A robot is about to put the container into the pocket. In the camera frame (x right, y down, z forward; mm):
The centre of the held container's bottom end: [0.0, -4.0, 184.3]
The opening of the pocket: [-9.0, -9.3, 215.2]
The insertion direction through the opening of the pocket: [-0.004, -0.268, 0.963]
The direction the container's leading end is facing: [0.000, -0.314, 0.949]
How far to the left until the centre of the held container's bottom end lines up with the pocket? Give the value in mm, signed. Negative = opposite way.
8.8
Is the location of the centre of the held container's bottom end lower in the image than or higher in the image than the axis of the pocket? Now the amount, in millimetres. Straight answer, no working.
3.1 mm higher
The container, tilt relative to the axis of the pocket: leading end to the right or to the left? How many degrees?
0°
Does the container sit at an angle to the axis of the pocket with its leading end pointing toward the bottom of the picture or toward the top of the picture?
Up
